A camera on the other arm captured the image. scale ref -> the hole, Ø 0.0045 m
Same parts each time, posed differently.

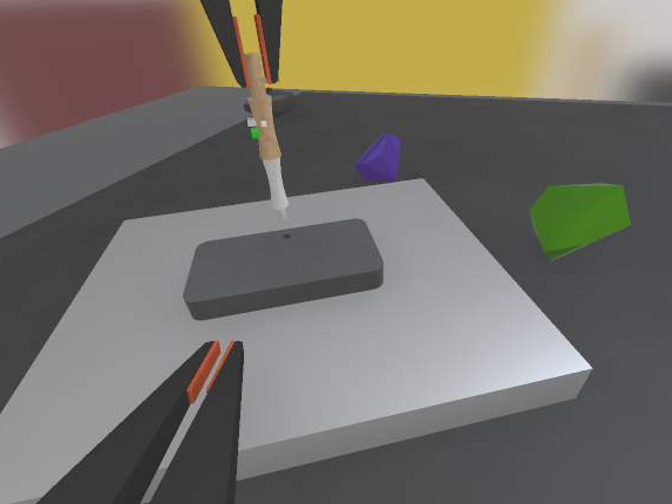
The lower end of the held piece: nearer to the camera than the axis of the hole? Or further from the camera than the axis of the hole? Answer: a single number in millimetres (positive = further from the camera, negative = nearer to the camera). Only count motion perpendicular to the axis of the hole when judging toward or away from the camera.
0.0
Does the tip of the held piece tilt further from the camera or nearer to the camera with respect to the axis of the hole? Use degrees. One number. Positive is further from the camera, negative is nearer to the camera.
0
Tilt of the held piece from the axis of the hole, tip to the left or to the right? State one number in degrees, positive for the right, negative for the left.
0
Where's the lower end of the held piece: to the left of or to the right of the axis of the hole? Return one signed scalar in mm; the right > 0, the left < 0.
0.0
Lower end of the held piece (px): (283, 221)
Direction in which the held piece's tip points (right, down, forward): [0.05, 0.82, 0.57]

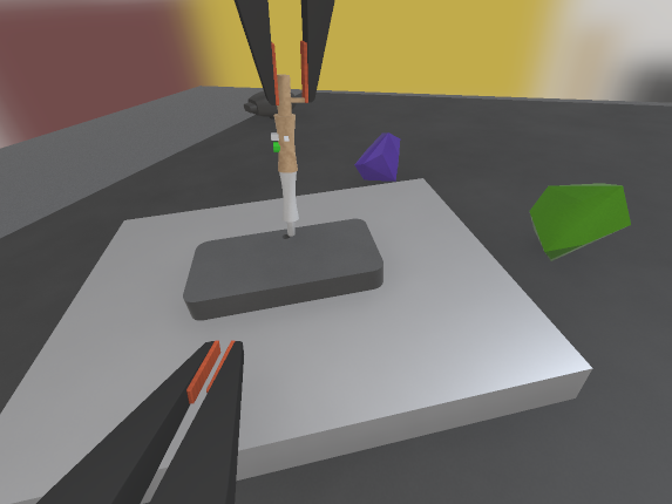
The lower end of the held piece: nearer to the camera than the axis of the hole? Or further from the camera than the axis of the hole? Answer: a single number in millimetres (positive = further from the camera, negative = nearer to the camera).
0.2
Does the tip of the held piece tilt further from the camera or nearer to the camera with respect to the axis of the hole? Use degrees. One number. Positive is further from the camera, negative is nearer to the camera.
-6
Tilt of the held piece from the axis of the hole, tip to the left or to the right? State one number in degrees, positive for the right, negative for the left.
-6
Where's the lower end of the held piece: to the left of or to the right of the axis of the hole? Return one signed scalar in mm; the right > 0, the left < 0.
2.9
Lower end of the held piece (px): (291, 234)
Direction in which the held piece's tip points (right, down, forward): [-0.03, 0.88, 0.47]

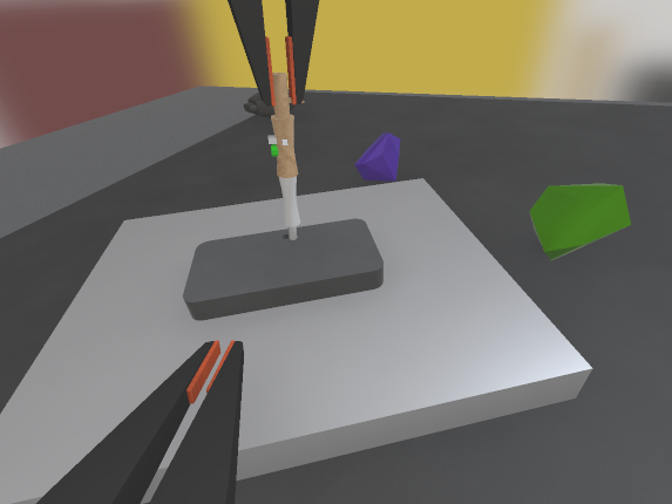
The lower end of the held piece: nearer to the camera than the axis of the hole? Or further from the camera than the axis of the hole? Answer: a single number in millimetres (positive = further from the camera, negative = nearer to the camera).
-7.0
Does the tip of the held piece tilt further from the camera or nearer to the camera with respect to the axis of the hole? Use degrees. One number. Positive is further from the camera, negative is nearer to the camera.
-1
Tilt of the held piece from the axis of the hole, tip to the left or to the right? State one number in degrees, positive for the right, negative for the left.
-4
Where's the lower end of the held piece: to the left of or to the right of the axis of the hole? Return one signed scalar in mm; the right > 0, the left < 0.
3.4
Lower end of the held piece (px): (293, 238)
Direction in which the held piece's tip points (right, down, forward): [-0.01, 0.84, 0.55]

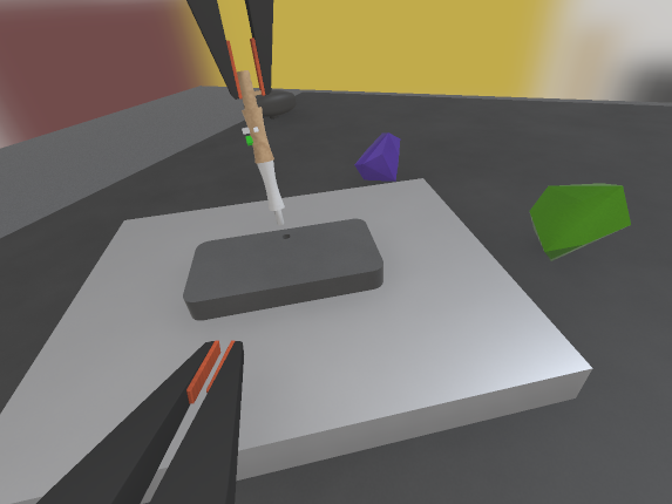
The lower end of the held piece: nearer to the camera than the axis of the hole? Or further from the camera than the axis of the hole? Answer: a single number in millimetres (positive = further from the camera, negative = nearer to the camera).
10.3
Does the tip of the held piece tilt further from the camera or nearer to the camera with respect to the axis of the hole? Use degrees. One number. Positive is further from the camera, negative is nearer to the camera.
-12
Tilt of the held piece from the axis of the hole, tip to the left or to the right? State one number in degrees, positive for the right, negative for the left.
3
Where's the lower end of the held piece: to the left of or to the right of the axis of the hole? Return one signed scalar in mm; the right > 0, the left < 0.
-1.5
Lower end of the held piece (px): (281, 224)
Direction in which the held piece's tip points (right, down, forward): [0.15, 0.90, 0.40]

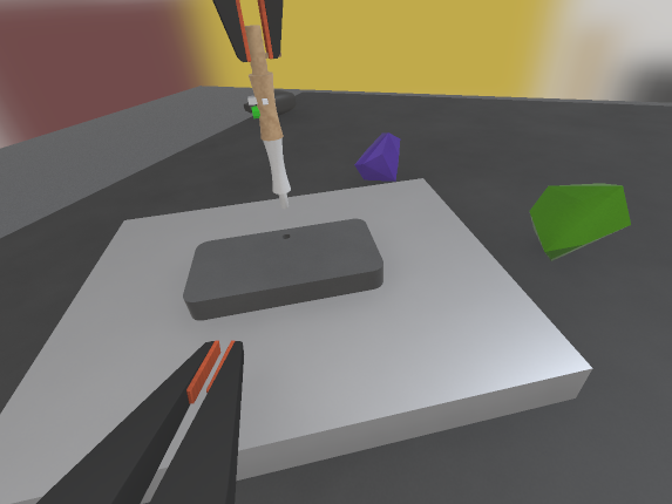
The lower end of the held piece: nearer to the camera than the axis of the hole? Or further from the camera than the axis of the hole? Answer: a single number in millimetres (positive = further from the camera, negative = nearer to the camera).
-2.4
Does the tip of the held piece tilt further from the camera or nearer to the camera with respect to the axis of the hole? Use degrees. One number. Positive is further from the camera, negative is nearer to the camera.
0
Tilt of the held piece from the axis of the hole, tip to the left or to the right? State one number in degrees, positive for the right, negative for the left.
0
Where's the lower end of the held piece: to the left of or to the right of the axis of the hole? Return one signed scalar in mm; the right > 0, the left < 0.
2.2
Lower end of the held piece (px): (285, 207)
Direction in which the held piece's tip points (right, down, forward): [0.05, 0.82, 0.57]

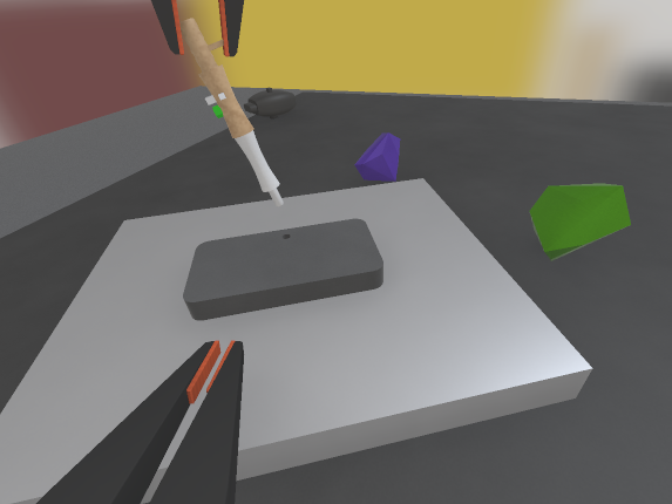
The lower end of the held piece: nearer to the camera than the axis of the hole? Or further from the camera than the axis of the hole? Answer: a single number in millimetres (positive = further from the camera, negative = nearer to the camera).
-10.0
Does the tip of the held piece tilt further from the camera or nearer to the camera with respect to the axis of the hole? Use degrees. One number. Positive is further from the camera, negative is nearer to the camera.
-5
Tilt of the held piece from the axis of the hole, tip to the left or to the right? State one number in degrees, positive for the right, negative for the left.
15
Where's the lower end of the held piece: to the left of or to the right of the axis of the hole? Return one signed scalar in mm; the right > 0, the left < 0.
0.0
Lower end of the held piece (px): (280, 204)
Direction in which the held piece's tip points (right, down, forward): [0.33, 0.79, 0.52]

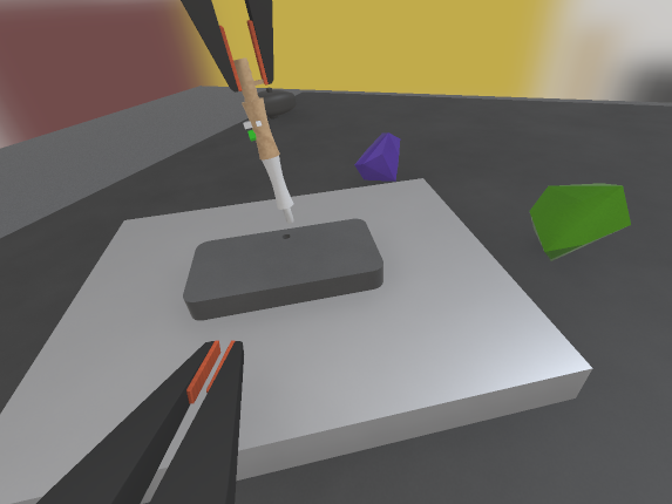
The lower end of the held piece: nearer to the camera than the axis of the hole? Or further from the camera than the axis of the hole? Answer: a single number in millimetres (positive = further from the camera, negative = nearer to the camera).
0.4
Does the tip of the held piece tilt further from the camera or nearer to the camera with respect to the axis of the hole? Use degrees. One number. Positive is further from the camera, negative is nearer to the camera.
-8
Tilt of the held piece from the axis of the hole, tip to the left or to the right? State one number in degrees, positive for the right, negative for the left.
7
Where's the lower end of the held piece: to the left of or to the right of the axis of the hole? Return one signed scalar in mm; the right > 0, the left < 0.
3.6
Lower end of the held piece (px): (290, 222)
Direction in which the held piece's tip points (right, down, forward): [0.20, 0.86, 0.46]

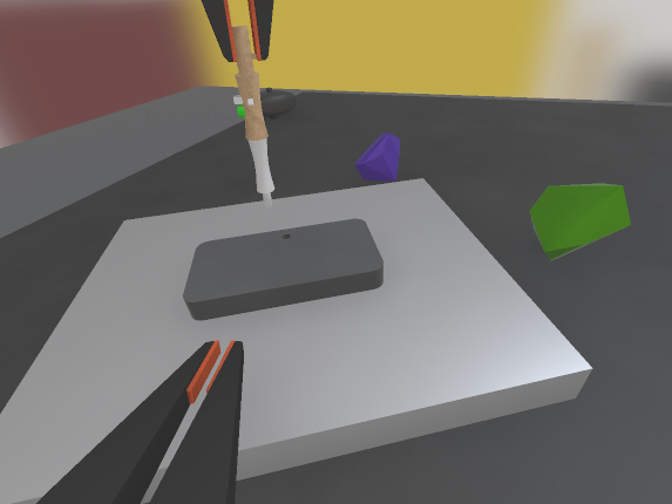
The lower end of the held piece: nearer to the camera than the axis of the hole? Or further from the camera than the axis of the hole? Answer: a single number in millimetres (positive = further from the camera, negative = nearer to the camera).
1.6
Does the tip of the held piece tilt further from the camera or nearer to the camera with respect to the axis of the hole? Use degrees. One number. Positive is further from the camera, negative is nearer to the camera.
1
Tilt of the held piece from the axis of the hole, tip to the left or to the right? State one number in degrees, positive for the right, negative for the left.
-2
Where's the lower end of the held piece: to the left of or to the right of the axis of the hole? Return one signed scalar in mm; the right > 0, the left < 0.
-5.7
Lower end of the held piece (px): (268, 206)
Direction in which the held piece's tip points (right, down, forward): [0.01, 0.82, 0.57]
